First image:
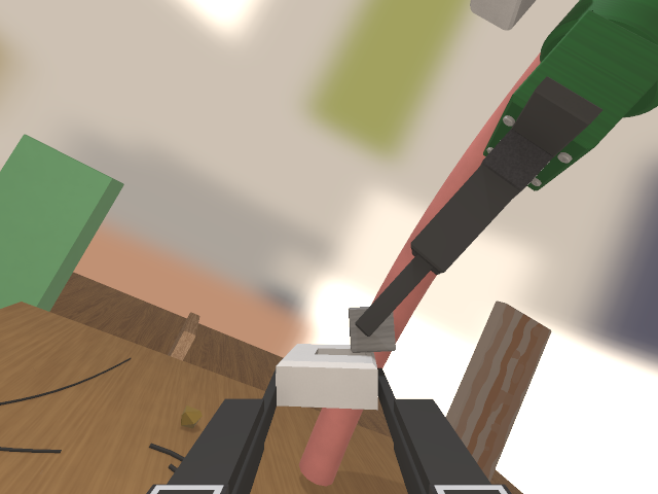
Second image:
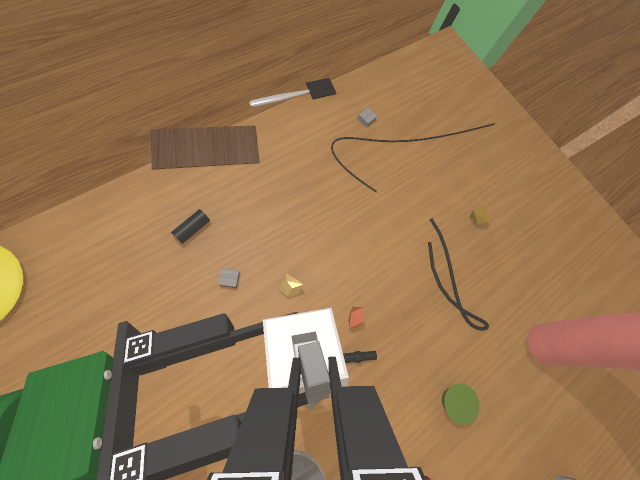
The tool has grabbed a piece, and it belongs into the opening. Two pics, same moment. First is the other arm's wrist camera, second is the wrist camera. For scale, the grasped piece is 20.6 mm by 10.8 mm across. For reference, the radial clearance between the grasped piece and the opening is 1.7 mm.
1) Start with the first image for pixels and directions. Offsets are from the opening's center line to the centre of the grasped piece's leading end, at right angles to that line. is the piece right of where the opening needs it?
yes

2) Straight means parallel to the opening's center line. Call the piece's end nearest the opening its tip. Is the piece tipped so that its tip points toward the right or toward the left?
Its tip points toward the right.

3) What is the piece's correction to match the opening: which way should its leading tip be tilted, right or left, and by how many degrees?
Left, 4 degrees

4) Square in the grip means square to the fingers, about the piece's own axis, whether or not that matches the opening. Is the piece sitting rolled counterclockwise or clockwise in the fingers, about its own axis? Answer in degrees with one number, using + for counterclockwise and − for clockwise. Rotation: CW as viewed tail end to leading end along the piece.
14

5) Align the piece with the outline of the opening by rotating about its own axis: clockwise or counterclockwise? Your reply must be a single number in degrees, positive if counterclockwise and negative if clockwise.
-4

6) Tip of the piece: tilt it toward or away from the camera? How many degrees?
Away, 2°

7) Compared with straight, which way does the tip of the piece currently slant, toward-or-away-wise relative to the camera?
Toward the camera

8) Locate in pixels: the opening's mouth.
(341, 351)

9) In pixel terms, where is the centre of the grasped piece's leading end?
(372, 350)

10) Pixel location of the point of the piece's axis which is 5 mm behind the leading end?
(371, 339)

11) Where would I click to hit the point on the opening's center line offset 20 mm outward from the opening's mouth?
(341, 309)

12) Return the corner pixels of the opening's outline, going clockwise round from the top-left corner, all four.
(317, 348), (365, 349), (366, 355), (314, 354)

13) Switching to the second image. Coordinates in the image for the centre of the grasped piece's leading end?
(313, 380)

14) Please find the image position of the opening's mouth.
(307, 353)

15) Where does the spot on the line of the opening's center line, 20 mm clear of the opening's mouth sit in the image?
(306, 337)

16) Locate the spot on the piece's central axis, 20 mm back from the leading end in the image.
(313, 363)

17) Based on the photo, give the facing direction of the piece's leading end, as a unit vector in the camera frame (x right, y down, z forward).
[-0.02, 0.72, 0.70]

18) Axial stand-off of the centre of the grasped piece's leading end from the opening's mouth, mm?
0.9 mm

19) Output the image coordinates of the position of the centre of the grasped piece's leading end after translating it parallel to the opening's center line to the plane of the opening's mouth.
(313, 381)

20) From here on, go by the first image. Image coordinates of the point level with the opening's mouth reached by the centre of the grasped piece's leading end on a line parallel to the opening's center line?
(372, 352)
